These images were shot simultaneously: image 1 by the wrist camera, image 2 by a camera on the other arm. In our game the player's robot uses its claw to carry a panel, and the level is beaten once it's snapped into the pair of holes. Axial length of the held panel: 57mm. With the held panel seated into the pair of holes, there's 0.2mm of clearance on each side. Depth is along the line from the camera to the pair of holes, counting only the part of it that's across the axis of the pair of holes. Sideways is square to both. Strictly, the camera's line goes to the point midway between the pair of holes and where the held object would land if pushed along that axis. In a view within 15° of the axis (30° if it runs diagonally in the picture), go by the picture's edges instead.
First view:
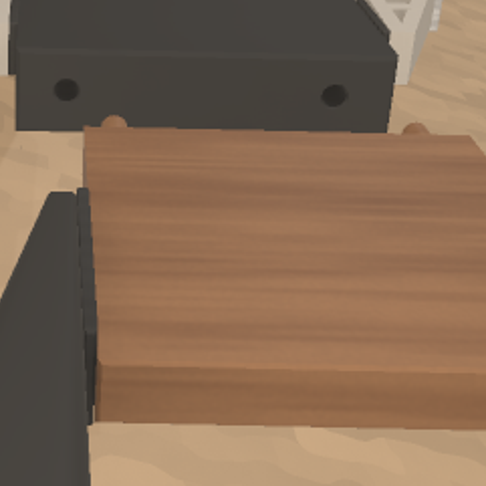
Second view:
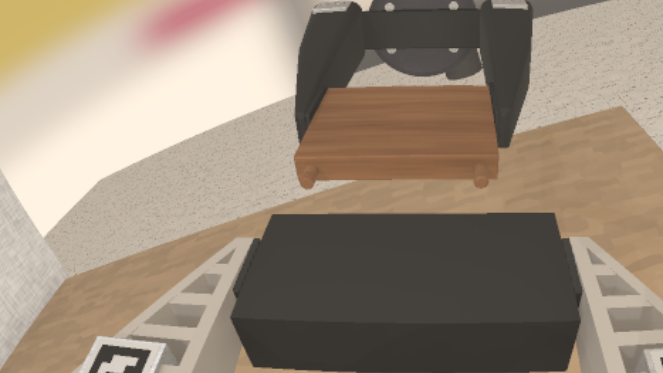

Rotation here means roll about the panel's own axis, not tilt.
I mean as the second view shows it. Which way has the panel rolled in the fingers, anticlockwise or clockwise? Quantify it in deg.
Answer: 0.0°
